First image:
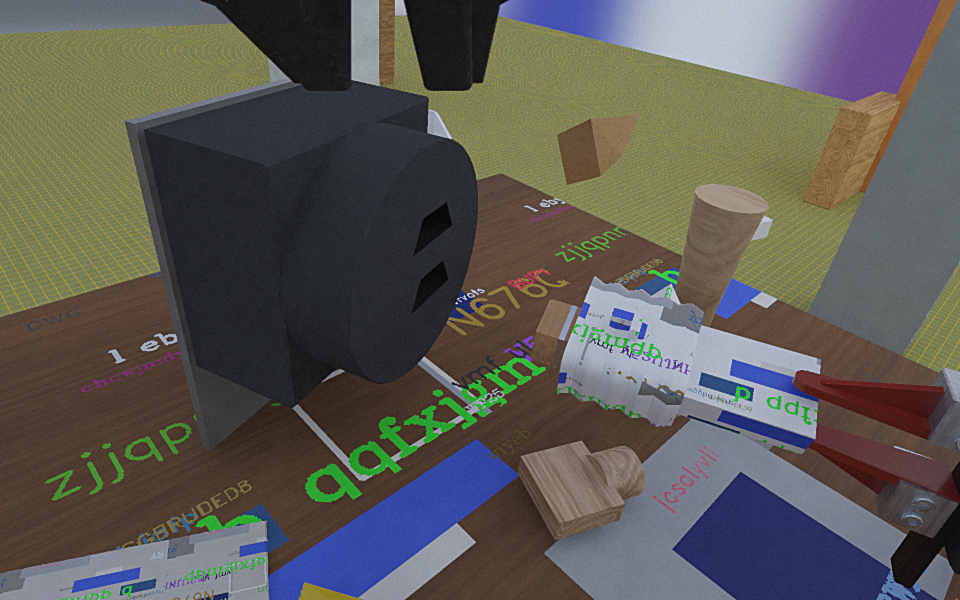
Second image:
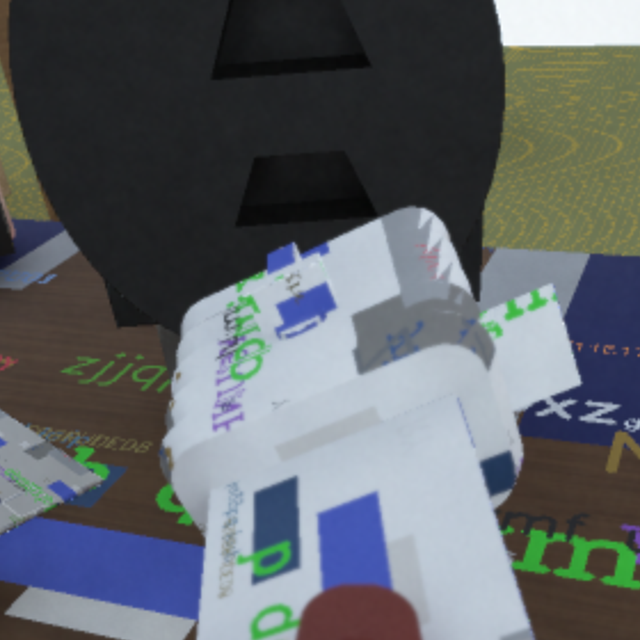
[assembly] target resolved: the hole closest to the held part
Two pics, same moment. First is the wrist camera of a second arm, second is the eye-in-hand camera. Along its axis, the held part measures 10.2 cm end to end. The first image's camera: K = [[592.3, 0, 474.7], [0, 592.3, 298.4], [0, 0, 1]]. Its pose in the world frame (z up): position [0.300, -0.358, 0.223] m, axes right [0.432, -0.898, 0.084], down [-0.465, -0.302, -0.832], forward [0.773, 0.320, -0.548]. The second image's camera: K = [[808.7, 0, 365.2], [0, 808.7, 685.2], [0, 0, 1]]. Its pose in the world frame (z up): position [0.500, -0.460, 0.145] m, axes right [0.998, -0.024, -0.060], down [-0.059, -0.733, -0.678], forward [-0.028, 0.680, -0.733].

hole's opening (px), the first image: (431, 283)
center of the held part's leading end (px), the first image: (542, 323)
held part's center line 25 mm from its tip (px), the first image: (602, 341)
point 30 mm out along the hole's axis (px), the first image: (496, 304)
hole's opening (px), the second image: (303, 188)
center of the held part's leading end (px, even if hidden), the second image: (326, 303)
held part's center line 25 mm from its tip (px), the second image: (334, 366)
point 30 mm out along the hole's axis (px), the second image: (298, 237)
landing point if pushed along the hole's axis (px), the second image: (328, 212)
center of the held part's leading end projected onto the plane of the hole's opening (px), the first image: (436, 287)
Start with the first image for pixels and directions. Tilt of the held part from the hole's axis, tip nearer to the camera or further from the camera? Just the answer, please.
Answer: nearer
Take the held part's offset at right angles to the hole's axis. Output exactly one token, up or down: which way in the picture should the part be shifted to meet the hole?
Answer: up
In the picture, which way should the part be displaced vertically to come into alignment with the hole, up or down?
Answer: Up
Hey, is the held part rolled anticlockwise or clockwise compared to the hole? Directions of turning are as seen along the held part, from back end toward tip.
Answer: anticlockwise
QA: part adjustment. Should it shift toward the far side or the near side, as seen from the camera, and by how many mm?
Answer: Near side, 7 mm
